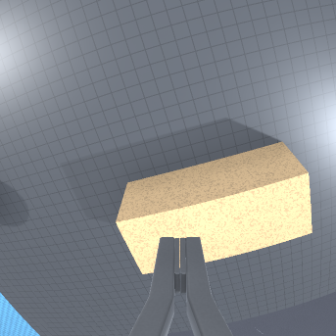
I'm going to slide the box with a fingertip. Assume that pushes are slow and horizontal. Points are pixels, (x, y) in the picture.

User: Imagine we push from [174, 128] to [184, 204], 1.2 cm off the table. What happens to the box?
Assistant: It slides, and turns counterclockwise by about 25° (seen from above).
